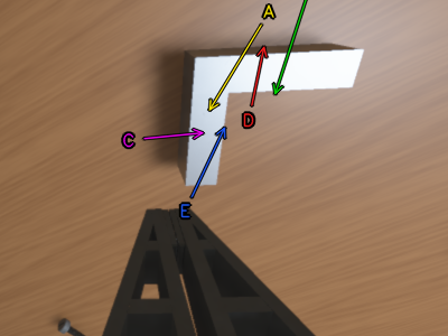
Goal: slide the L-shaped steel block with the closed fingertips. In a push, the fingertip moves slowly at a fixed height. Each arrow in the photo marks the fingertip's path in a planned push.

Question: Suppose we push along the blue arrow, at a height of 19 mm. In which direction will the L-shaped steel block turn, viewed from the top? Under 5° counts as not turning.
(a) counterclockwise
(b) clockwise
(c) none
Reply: c
